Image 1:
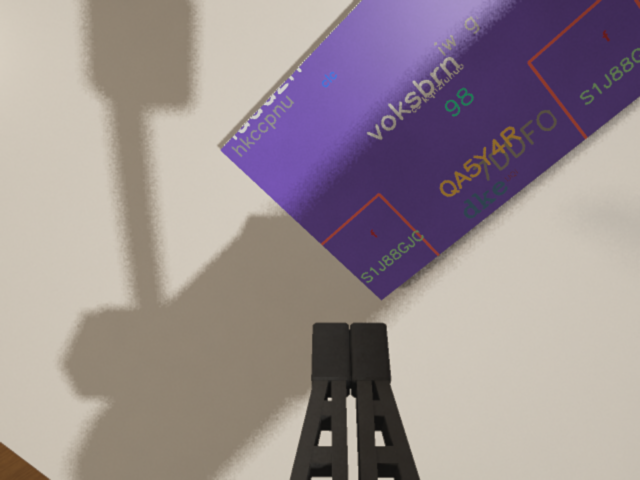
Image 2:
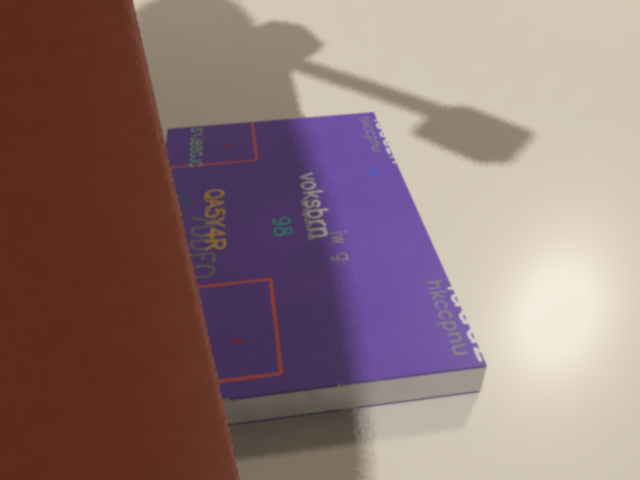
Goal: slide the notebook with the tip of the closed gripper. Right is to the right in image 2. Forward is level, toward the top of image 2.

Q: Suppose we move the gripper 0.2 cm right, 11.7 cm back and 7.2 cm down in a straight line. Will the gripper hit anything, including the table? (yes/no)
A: no
